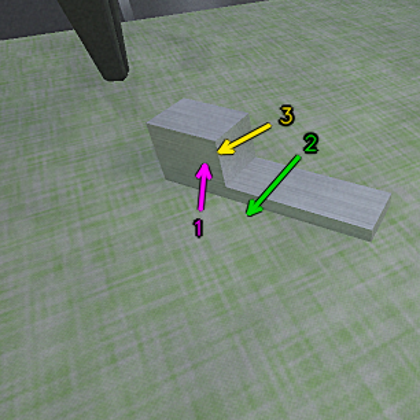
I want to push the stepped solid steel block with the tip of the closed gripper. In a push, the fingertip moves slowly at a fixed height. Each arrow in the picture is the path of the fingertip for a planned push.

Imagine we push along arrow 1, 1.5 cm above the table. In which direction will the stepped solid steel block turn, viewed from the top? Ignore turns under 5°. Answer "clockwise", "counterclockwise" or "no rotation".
clockwise
